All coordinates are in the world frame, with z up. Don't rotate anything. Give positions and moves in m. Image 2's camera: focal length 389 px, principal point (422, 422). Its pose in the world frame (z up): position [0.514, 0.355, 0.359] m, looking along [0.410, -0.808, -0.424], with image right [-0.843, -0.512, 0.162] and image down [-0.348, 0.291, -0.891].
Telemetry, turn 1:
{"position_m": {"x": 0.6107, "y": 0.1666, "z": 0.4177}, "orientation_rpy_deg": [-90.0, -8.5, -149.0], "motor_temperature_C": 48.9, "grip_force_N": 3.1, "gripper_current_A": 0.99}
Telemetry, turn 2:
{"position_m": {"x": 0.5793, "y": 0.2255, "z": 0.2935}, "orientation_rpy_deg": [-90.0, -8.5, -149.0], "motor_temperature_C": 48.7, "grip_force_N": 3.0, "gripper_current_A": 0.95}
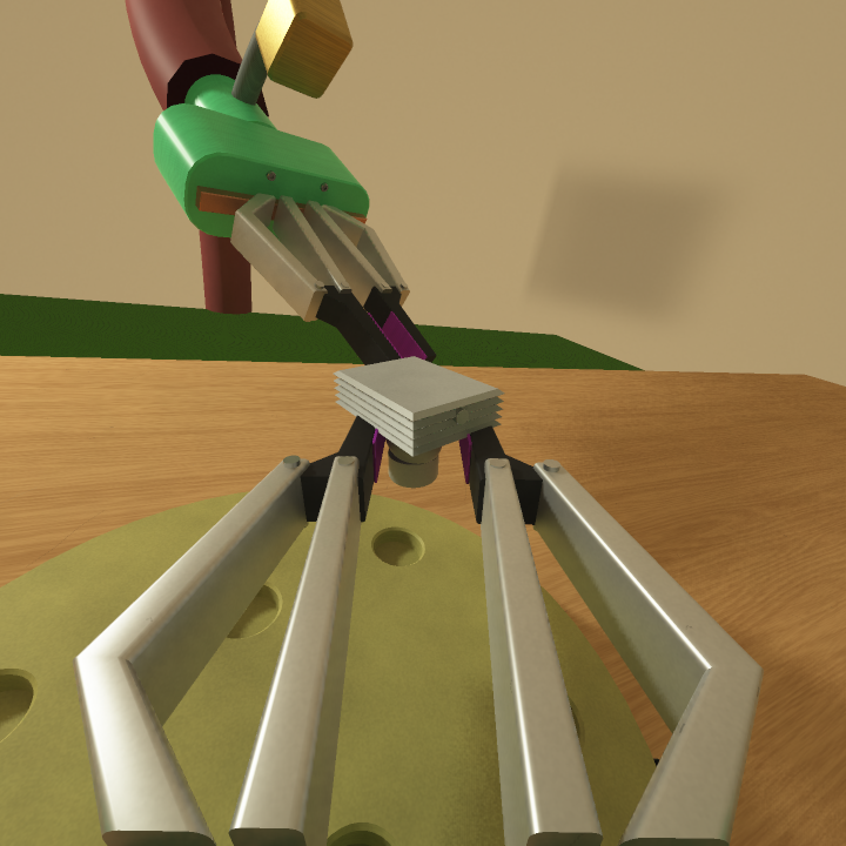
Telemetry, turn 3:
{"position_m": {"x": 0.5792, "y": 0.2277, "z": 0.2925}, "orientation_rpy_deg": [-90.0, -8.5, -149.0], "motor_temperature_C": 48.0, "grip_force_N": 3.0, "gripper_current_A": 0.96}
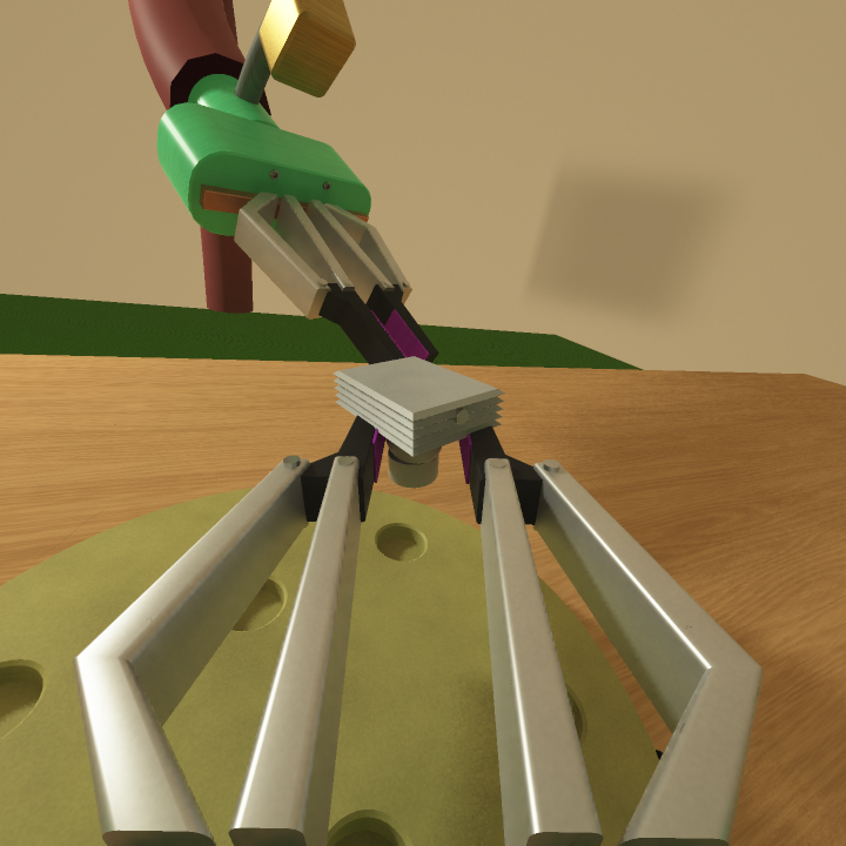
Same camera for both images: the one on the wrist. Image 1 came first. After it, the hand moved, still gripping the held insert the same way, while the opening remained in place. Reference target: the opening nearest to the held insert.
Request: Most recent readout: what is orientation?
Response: [-90.0, -8.5, -149.0]
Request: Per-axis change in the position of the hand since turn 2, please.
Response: {"x": -0.0001, "y": 0.0022, "z": -0.0010}
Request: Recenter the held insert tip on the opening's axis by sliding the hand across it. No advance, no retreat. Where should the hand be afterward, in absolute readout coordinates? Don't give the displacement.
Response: {"x": 0.5769, "y": 0.2322, "z": 0.2925}
